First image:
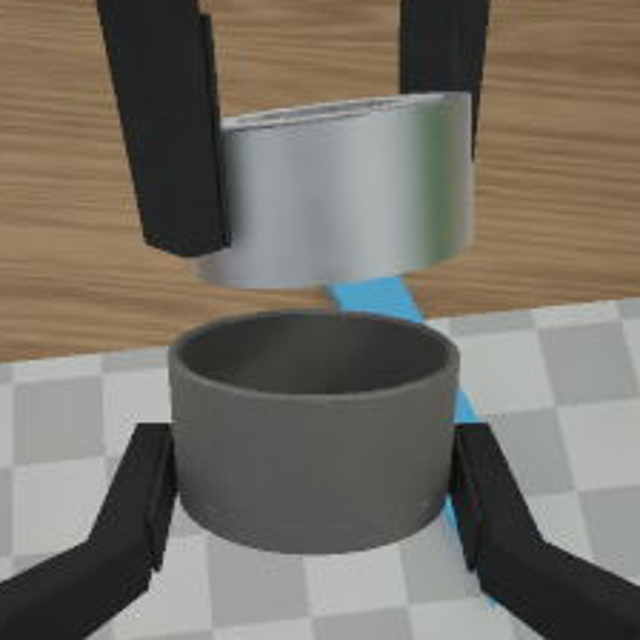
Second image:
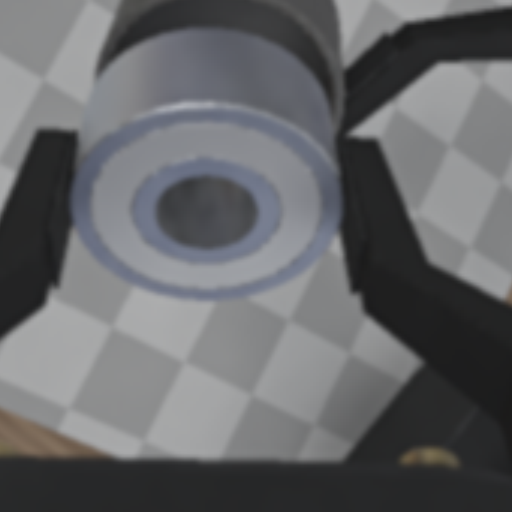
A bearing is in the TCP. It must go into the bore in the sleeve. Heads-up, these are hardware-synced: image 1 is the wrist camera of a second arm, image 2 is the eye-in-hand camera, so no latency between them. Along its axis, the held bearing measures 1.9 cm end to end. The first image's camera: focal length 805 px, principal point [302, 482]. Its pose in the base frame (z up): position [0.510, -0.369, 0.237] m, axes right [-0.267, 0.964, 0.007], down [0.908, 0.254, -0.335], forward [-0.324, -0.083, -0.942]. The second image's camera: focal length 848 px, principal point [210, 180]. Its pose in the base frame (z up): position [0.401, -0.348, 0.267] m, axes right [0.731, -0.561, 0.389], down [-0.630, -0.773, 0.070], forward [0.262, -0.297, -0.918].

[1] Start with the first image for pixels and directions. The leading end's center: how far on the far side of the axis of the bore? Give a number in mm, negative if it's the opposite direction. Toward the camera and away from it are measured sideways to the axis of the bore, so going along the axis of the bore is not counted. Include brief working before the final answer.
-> The first image: leading end at [330, 250], bore at [313, 345]
The second image: leading end at [207, 134], bore at [217, 101]
Let g be the gap along the axis, d the offset away from the first image's camera, and s the offset to the right in the first image
s ≈ 2.4 mm
In the first image it looks 13.6 mm out along the axis: 0.95 g + 0.3 d = 13.6
In the second image it looks -0.8 mm across the axis (right is positive): -0.59 d - 0.81 s = -0.8
Solving: g = 14.9 mm, d = -1.9 mm
So: -1.9
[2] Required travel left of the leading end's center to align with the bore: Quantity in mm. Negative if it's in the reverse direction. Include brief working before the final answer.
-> Leading end at [330, 250], bore at [313, 345]
Gap along the axis ≈ 14.8 mm
Pushed straight in, it lands at [329, 350]
Its miss has a component of 15.7 px right
Scale that way ≈ 6.5 px/mm
Offset = 15.7 / 6.5 = 2.4 mm
So: +2.4
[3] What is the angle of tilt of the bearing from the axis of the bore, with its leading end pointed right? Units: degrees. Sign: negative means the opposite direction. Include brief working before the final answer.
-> Leading end at [330, 250]
10 mm back along its center line: [323, 177]
If it were straight, that would be at [331, 177]
The difference has a component of 8.4 px left
At about 7.21 px/mm, that's 8.4 / 7.21 = 1.2 mm
Its back end leans asin(1.2 / 10) = 7° that way, so its leading end points right
So: +7
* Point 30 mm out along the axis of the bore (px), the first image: [314, 135]
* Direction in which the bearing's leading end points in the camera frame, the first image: [0.12, 0.88, 0.46]
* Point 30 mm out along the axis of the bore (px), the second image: [199, 208]
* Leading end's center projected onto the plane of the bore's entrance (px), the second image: [215, 86]
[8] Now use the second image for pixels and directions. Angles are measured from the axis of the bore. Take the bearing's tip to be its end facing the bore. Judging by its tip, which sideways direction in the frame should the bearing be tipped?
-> Right
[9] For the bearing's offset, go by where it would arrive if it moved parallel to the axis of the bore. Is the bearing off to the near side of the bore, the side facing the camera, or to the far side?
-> near
